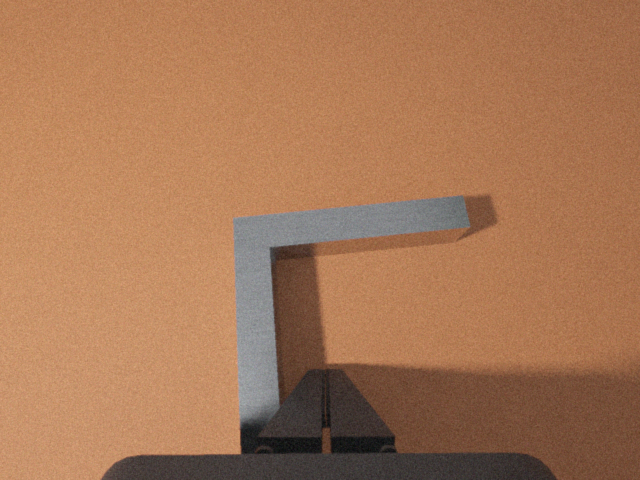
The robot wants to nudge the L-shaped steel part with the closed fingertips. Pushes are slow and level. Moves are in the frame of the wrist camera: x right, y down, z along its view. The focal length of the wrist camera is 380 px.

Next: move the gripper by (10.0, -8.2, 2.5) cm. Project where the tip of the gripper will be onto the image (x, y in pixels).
(527, 189)

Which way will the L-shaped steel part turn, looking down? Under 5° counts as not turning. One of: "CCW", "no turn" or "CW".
no turn
